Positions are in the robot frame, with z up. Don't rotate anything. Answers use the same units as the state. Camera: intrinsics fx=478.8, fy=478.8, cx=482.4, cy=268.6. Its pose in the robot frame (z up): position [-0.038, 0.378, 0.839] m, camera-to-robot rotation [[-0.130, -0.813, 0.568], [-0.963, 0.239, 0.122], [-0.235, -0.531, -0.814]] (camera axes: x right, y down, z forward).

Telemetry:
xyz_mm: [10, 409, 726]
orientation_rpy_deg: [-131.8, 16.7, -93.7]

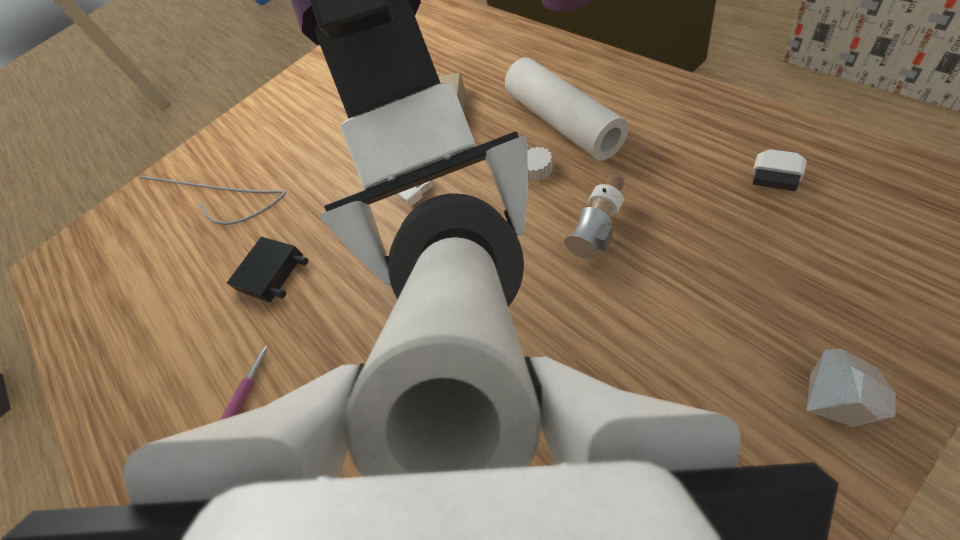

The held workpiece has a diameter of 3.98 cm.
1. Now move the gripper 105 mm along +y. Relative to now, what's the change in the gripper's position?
[0, 105, 0]
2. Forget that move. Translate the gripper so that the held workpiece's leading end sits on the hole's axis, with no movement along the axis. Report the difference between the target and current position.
[-1, -2, -2]
